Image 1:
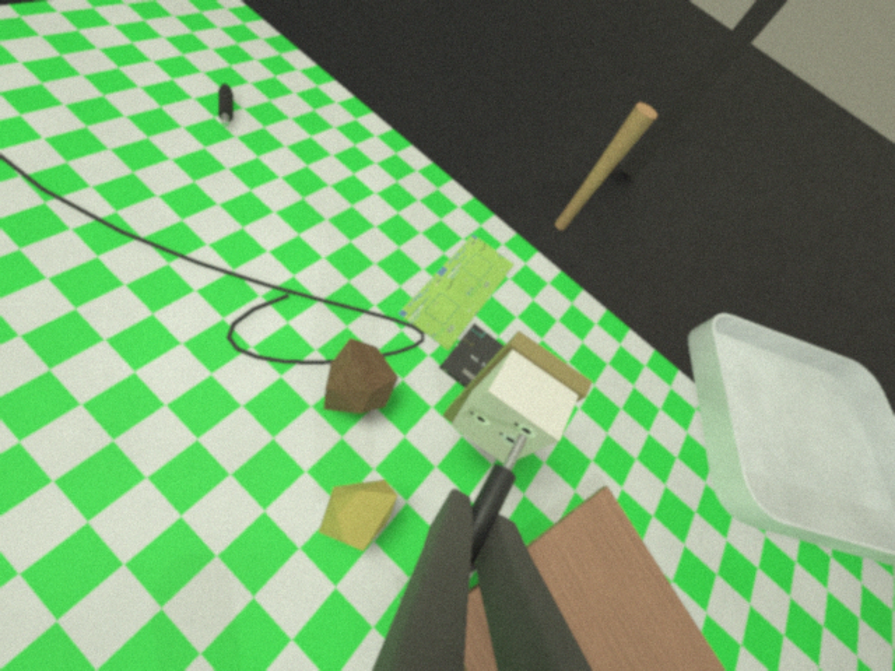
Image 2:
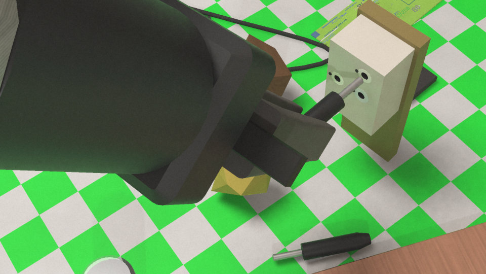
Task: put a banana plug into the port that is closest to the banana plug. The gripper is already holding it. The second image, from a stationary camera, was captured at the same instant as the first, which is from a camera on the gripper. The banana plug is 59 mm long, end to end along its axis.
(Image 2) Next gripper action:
It's lined up and straight, so push it straight in.
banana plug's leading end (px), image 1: (523, 436)
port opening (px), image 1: (526, 430)
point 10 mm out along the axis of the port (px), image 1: (516, 450)
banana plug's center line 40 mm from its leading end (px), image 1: (478, 523)
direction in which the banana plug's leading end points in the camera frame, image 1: [0.52, -0.66, 0.54]
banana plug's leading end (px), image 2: (361, 79)
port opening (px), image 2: (364, 75)
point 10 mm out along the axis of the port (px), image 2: (351, 87)
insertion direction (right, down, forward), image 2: [0.71, -0.60, 0.35]
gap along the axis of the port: 2.6 mm
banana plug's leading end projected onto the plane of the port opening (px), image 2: (364, 76)
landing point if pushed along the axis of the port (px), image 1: (525, 431)
